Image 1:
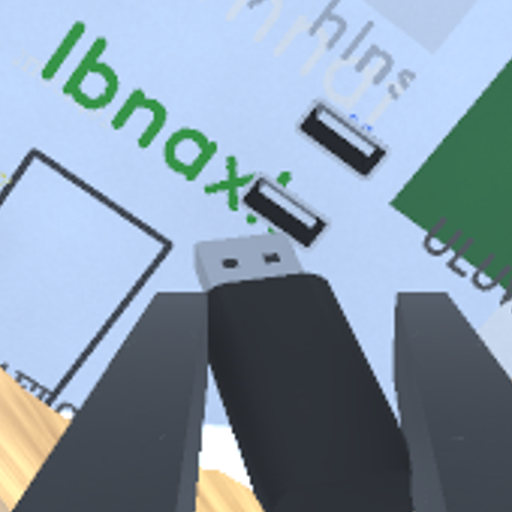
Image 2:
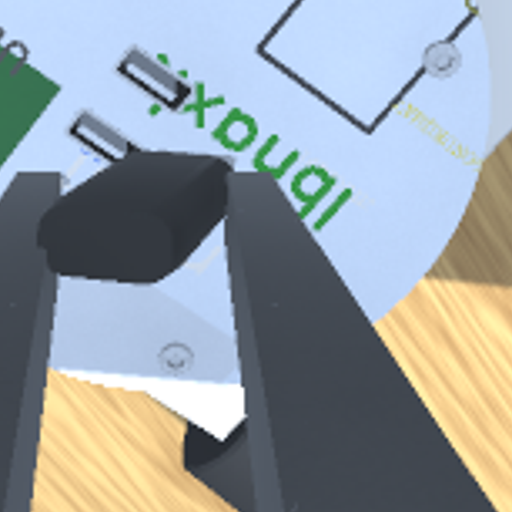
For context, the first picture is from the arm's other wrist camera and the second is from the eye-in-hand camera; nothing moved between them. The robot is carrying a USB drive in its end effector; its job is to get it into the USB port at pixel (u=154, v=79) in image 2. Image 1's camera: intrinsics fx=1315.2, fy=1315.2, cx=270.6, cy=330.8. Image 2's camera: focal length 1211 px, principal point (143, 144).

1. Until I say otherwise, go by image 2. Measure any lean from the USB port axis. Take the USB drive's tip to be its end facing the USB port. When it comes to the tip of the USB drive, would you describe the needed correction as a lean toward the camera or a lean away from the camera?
Toward
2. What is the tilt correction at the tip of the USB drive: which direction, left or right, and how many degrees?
Left, 14°
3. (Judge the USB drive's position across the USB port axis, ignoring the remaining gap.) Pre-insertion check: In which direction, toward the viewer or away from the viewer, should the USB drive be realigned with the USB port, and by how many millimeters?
Toward the viewer, 4.7 mm
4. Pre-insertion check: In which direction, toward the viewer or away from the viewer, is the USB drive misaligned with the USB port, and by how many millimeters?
Away from the viewer, 4.7 mm
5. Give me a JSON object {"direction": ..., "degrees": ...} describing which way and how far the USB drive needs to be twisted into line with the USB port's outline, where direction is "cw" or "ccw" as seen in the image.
{"direction": "cw", "degrees": 37}
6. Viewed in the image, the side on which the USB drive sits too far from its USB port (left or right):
Right
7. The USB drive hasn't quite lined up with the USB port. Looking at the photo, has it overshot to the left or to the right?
It has overshot to the right.
